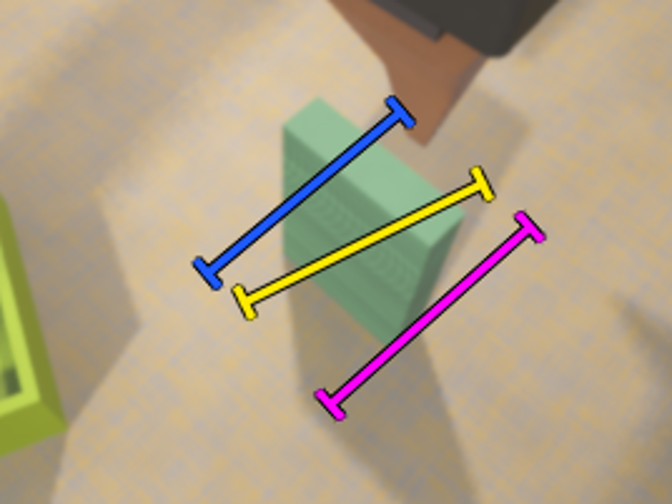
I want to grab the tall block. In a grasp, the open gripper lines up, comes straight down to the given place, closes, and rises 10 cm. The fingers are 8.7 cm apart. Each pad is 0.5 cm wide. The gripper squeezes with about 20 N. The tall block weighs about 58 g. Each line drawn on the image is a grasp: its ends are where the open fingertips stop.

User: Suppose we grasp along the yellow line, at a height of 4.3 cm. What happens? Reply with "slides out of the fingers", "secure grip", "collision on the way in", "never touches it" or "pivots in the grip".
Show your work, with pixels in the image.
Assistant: Open fingertips: (244, 302) and (482, 183)
Way in: clear.
The fingers overlap it by 3.8 cm from their tips.
Width at the pads: 1.8 cm
Once gripped, the pads press on it head-on.
Weight: about 58 g
Center of mass: (358, 235), 0.4 cm horizontally from the middle of where it's gripped
The pads can hold that.
Answer: secure grip
